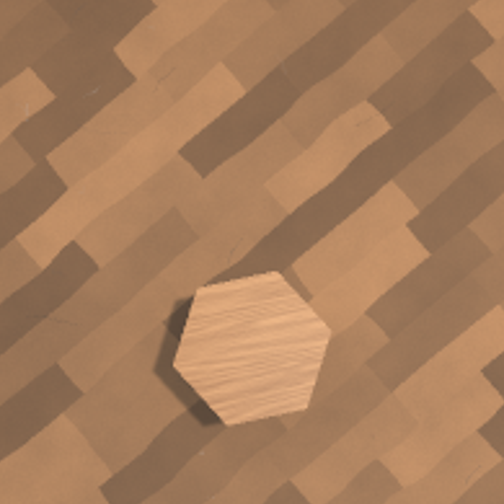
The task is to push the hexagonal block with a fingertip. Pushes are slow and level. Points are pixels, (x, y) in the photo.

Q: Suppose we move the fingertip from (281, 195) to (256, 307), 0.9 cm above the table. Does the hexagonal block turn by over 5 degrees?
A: No
